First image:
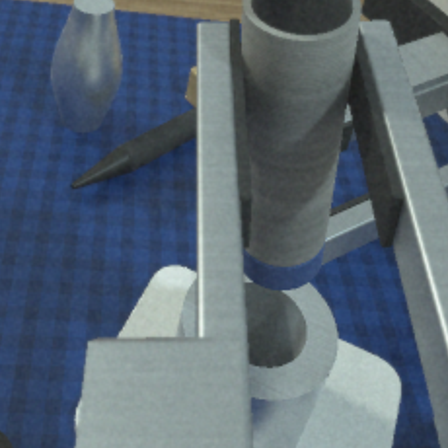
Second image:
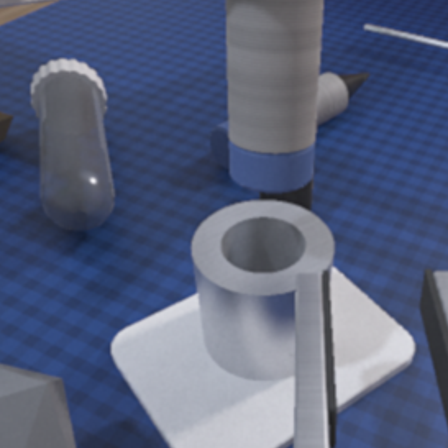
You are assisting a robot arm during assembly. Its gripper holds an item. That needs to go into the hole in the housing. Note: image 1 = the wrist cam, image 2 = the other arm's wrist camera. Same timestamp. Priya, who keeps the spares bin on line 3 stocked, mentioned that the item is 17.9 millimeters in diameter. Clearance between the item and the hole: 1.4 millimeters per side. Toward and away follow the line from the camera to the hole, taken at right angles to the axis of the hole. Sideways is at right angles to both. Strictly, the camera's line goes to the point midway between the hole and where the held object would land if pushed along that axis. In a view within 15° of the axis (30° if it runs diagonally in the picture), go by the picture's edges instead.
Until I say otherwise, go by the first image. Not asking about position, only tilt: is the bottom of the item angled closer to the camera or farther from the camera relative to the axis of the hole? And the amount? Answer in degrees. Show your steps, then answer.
Bottom at (278, 254)
50 mm back along its center line: (295, 71)
If it were straight, that would be at (344, 58)
The difference has a component of 23.5 px closer to the camera
At about 3.36 px/mm, that's 23.5 / 3.36 = 7.0 mm
Its top leans asin(7.0 / 50) = 8° that way, so its bottom points farther from the camera
So: Farther, 8 degrees
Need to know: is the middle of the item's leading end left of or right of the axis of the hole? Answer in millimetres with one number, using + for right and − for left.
-1.1
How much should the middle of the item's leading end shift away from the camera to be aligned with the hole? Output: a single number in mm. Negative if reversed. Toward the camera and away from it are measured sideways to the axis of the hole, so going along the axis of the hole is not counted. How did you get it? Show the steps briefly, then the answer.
The first image: bottom at (278, 254), hole at (260, 322)
The second image: bottom at (271, 177), hole at (263, 243)
Let g be the gap along the axis, d the offset away from the first image's camera, and s the offset to the right in the first image
s ≈ -1.1 mm
In the first image it looks 13.6 mm out along the axis: 0.61 g + 0.8 d = 13.6
In the second image it looks 14.4 mm out along the axis: 0.75 g - 0.53 d - 0.39 s = 14.4
Solving: g = 19.9 mm, d = 1.8 mm
So: -1.8
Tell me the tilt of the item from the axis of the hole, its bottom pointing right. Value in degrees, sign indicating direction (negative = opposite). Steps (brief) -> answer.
Bottom at (278, 254)
50 mm back along its center line: (295, 71)
If it were straight, that would be at (344, 58)
The difference has a component of 41.2 px left
At about 6.14 px/mm, that's 41.2 / 6.14 = 6.7 mm
Its top leans asin(6.7 / 50) = 8° that way, so its bottom points right
So: 8
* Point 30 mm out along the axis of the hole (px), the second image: (261, 134)
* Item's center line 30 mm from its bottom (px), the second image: (274, 29)
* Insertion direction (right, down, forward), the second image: [-0.03, 0.72, 0.70]
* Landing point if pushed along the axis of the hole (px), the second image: (271, 245)
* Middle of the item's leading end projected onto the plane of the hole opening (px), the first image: (257, 313)
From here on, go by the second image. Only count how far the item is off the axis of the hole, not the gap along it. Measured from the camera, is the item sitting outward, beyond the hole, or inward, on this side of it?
Inward
